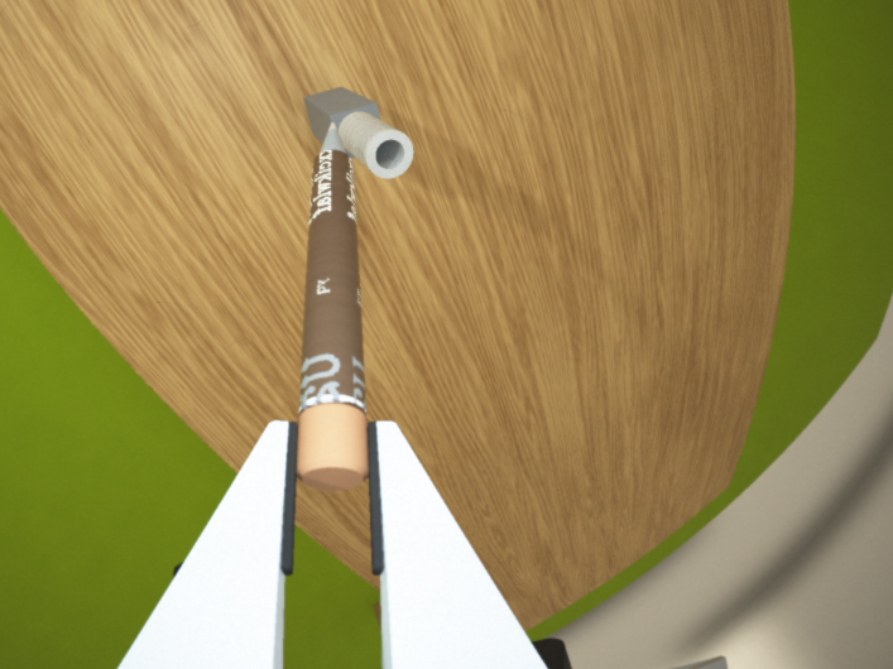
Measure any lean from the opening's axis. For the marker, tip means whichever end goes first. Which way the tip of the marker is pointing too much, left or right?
It points too much to the right.

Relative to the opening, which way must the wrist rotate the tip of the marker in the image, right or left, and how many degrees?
Left, 14 degrees

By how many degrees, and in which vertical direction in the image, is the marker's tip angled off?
16° up

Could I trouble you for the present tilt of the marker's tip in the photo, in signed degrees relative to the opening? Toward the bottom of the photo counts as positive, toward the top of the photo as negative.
-16°

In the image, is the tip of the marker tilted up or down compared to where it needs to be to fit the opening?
up

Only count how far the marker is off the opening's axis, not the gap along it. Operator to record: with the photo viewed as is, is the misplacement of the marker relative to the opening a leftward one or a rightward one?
Leftward

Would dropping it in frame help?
Yes
